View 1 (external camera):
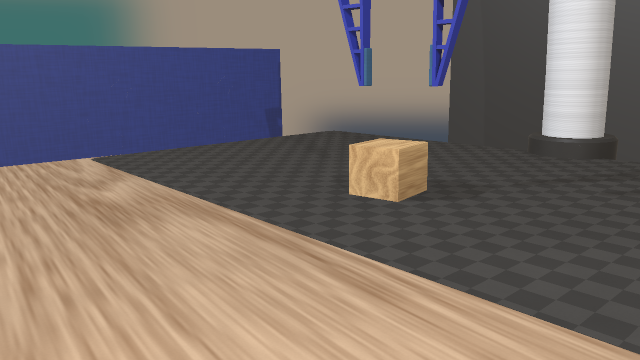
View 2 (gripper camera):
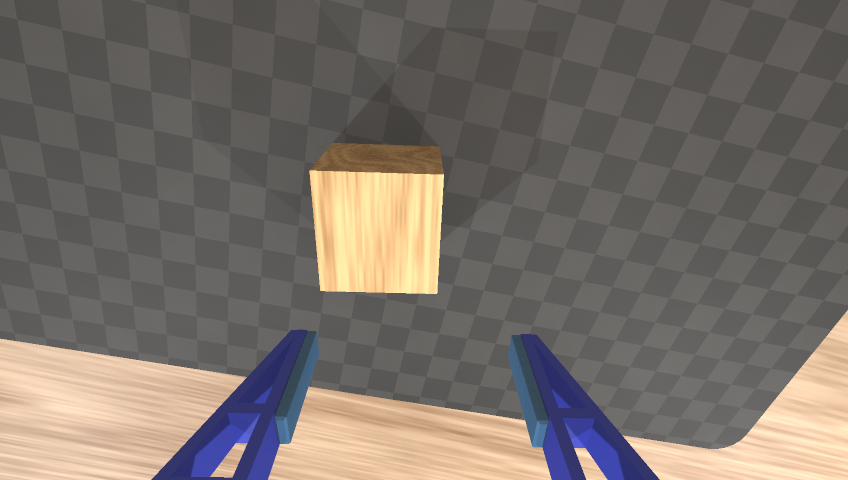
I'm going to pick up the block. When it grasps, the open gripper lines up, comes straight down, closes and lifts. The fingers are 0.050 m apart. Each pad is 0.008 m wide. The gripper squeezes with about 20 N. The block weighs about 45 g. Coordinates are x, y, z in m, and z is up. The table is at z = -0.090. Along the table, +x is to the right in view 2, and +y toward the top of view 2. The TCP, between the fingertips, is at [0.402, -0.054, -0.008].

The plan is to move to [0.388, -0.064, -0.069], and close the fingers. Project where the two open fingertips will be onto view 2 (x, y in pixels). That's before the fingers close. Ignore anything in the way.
[321, 262] and [444, 265]

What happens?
It's held firmly, and lifts cleanly.

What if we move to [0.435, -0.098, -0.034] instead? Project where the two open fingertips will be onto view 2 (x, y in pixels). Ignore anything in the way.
[438, 391] and [575, 393]

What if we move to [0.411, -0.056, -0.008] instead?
[353, 348] and [542, 352]

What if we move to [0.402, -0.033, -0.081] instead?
[353, 178] and [479, 181]

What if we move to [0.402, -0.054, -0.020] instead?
[327, 314] and [501, 317]

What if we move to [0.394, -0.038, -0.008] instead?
[276, 291] and [481, 295]

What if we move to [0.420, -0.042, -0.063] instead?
[396, 218] and [532, 221]

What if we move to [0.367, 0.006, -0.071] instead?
[235, 77] and [385, 81]
